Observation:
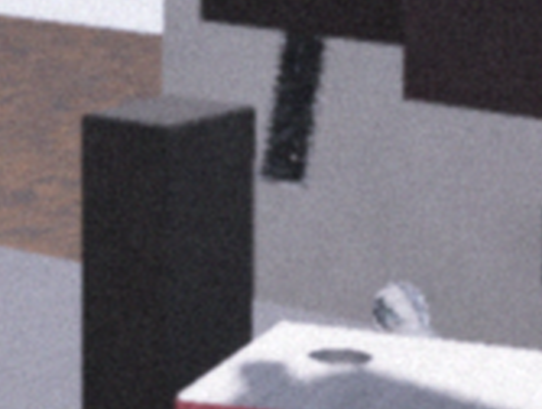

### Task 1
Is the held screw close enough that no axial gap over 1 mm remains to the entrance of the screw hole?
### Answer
no
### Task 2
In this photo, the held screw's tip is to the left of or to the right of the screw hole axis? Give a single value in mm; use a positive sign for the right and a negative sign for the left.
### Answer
-7.9
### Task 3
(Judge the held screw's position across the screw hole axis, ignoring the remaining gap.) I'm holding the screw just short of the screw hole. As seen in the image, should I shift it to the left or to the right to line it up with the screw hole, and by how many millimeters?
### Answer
To the right, 7.9 mm
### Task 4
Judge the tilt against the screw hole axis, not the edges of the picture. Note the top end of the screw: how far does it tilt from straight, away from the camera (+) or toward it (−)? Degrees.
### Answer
7.6°
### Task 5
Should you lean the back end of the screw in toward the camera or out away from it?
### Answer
toward
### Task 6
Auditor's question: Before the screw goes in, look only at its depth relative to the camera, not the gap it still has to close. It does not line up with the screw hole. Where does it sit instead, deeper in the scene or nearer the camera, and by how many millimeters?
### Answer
Deeper in the scene, 9.9 mm
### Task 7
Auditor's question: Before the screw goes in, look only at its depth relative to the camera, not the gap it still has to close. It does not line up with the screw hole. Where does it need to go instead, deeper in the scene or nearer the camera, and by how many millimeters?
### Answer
Nearer the camera, 9.9 mm
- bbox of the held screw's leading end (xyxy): [253, 177, 310, 188]
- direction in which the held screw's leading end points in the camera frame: [-0.15, 0.99, 0.03]
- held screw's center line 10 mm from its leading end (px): (293, 109)
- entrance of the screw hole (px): (340, 356)
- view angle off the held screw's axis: 85.7°
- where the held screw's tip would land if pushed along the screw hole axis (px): (280, 334)
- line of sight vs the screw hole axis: 74.3°
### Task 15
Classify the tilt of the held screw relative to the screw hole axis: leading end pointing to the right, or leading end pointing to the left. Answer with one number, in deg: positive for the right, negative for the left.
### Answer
-8.0
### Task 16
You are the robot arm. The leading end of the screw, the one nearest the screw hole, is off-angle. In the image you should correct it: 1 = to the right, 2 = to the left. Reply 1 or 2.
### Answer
1
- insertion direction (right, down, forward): [0.00, 0.99, 0.14]
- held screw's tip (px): (282, 182)
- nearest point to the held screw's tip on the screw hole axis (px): (342, 200)
